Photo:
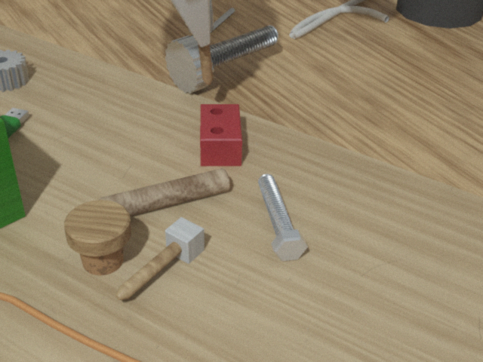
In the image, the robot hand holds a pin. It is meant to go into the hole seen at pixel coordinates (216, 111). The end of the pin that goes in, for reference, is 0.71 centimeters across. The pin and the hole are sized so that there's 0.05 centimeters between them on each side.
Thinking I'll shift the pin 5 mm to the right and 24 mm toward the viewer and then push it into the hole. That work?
Not yet. Swing the pin's tail end 6° to the right and 5° away from the viewer, pivoting on its bottom. Then make that move, and slide it straight in.

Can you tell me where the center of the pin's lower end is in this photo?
[208, 83]

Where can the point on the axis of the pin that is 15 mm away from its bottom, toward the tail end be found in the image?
[206, 64]

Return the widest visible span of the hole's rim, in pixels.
13

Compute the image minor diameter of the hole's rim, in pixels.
7

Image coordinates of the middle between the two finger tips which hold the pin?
[200, 36]

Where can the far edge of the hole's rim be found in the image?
[216, 108]

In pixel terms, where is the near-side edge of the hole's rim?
[216, 114]

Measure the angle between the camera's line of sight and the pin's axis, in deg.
56

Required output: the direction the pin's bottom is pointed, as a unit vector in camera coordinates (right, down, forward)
[0.07, 0.74, 0.67]

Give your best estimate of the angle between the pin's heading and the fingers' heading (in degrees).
11

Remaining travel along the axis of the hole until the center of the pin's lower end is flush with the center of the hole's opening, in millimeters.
6 mm

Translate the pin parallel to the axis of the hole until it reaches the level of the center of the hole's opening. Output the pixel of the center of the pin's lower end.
[208, 92]

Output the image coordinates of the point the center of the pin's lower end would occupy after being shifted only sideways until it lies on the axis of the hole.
[216, 102]
